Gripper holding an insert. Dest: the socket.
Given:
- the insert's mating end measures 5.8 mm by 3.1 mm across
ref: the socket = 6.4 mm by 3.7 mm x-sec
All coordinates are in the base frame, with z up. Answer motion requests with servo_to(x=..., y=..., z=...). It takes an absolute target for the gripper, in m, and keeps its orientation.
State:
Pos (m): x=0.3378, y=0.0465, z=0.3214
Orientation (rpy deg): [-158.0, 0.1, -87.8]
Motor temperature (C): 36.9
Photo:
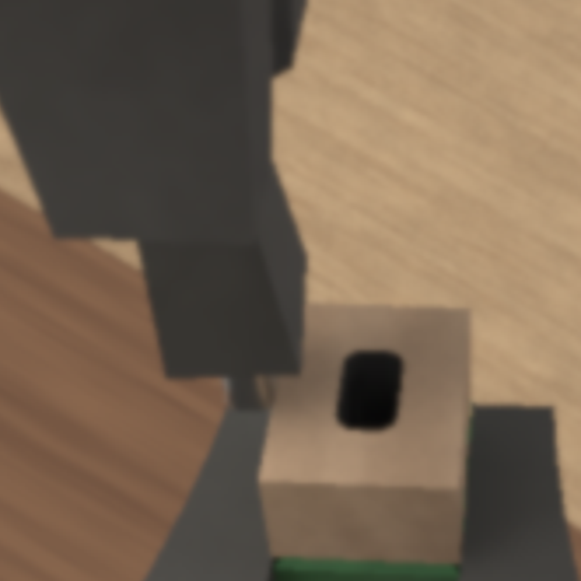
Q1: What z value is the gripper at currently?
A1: 0.3214

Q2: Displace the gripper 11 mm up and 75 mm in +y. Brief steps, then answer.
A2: Now at x=0.3378, y=0.0465, z=0.3214
Move by x=0.0000, y=0.0750, z=0.0110
x: 0.3378 + 0.0000 = 0.3378
y: 0.0465 + 0.0750 = 0.1215
z: 0.3214 + 0.0110 = 0.3324
Final answer: servo_to(x=0.3378, y=0.1215, z=0.3324)

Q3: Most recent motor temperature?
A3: 36.9 C
